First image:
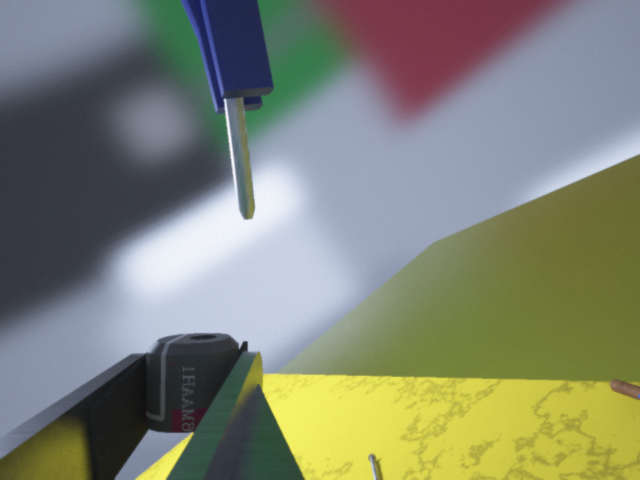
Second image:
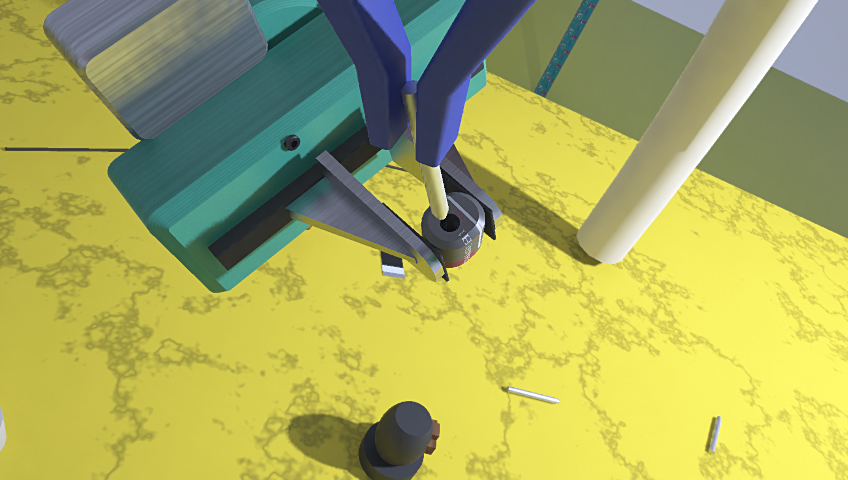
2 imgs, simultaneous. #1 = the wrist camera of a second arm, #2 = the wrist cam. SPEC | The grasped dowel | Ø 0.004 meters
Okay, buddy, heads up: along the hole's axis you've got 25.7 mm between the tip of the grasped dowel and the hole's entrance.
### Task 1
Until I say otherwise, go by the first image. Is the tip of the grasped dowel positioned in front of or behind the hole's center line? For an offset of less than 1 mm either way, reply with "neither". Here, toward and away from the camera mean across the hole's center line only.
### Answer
behind
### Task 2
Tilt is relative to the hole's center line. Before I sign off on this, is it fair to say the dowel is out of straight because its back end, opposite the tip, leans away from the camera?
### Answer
No
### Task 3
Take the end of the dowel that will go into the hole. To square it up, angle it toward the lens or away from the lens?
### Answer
Toward the lens
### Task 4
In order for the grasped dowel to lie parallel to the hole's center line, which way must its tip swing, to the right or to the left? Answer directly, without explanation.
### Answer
left
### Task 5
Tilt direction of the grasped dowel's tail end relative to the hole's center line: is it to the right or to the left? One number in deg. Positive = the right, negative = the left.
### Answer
-7
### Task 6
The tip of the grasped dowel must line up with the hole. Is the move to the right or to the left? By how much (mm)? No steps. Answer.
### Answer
10 mm left
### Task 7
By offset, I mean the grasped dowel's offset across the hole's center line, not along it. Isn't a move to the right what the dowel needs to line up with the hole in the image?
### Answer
No
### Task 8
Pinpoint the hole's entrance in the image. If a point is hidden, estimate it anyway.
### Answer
(203, 337)
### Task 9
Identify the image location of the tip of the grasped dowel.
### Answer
(248, 219)
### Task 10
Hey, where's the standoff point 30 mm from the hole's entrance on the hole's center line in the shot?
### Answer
(204, 196)
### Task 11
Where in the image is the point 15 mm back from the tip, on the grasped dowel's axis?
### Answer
(240, 152)
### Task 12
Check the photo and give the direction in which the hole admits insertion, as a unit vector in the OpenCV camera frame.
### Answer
[0.02, 1.00, -0.08]
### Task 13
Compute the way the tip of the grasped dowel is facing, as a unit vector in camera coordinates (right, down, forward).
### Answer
[0.08, 0.97, 0.21]
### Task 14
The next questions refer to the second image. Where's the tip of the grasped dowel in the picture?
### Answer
(441, 215)
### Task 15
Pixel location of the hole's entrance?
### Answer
(449, 222)
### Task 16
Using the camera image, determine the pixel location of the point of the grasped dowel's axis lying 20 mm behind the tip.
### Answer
(426, 153)
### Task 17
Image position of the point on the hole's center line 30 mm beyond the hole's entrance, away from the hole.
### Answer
(451, 168)
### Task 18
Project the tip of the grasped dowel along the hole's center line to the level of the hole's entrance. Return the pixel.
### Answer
(441, 256)
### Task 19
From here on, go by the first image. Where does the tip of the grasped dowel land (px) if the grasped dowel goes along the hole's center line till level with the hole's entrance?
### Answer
(248, 332)
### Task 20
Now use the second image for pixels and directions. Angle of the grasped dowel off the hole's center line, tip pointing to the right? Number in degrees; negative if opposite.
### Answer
+9
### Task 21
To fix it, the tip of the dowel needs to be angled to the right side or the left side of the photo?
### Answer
It needs to be angled to the left side.
